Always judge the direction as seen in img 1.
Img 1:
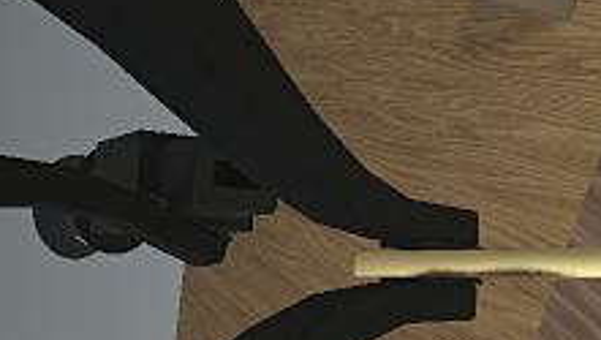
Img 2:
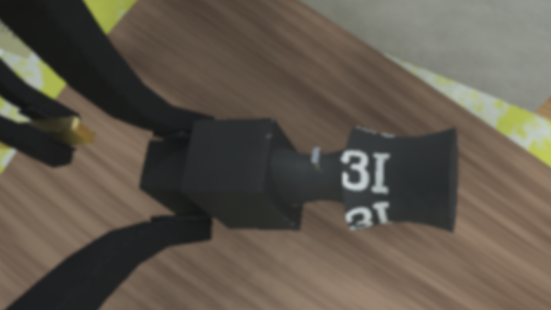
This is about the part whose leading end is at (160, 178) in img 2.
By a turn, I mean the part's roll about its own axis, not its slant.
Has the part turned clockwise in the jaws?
No
